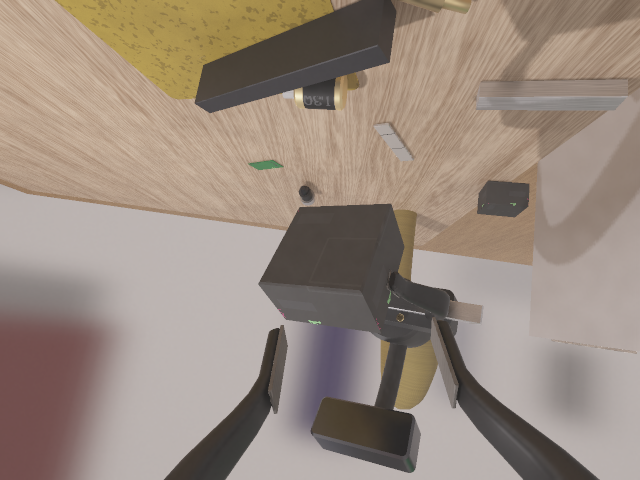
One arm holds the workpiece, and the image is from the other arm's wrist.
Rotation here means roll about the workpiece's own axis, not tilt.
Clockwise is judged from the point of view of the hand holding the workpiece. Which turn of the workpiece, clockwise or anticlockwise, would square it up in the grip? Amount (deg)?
Anticlockwise, 2 degrees
